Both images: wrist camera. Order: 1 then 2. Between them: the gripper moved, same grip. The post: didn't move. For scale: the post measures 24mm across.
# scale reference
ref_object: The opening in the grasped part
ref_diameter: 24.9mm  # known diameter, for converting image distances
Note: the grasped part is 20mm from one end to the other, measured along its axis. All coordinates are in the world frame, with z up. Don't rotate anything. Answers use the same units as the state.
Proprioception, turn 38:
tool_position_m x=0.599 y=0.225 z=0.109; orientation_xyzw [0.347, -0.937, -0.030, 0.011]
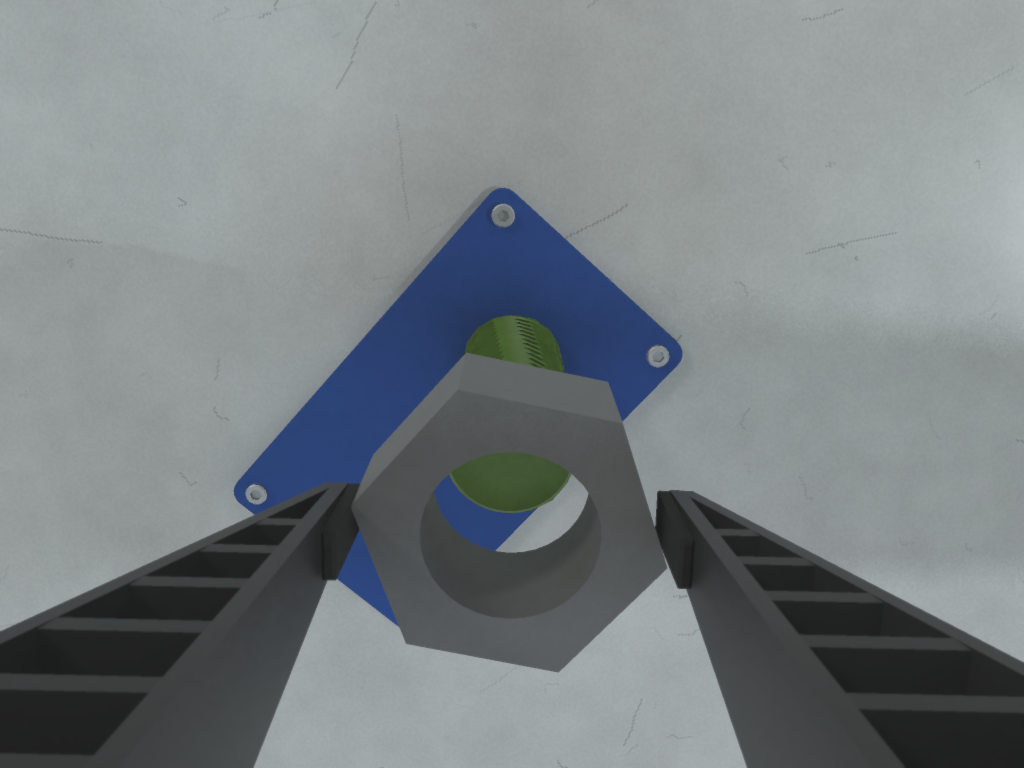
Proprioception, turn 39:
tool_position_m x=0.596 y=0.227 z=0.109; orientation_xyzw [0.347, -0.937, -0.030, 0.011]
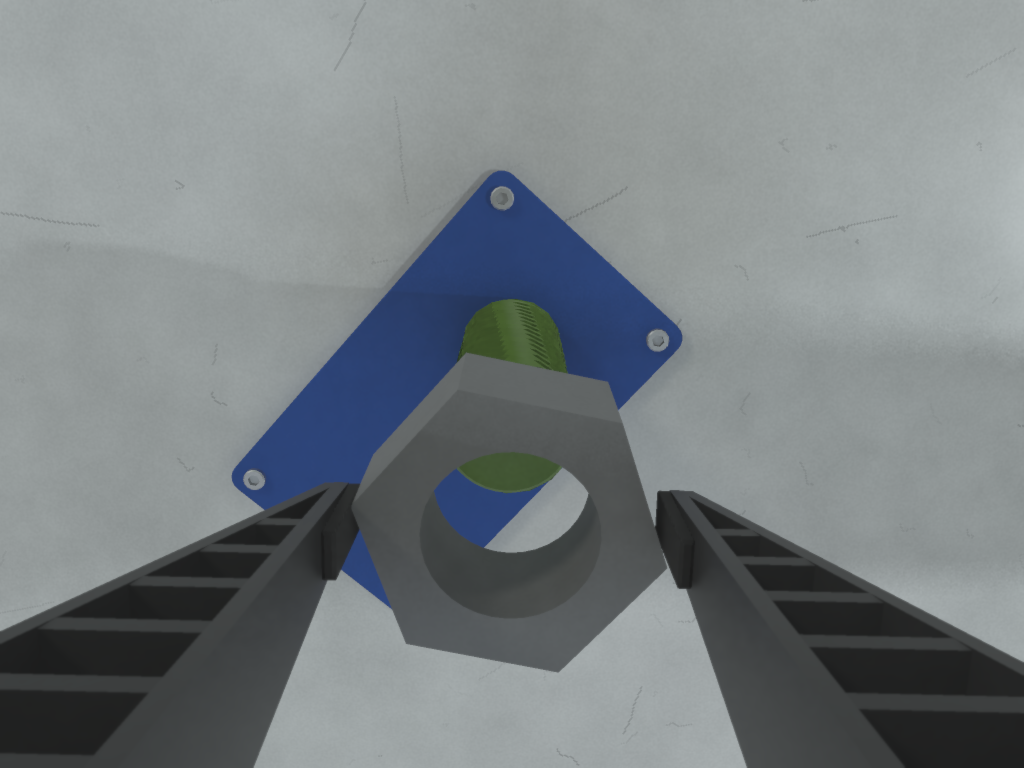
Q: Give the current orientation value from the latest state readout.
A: [0.347, -0.937, -0.030, 0.011]

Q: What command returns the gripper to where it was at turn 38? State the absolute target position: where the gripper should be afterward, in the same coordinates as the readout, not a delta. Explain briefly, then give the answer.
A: Now at x=0.596 y=0.227 z=0.109
Move by x=0.003 y=-0.002 z=0.000
x: 0.596 + 0.003 = 0.599
y: 0.227 - 0.002 = 0.225
z: 0.109 + 0.000 = 0.109
Answer: x=0.599 y=0.225 z=0.109

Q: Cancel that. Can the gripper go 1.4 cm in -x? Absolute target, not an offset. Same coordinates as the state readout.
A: x=0.582 y=0.227 z=0.109
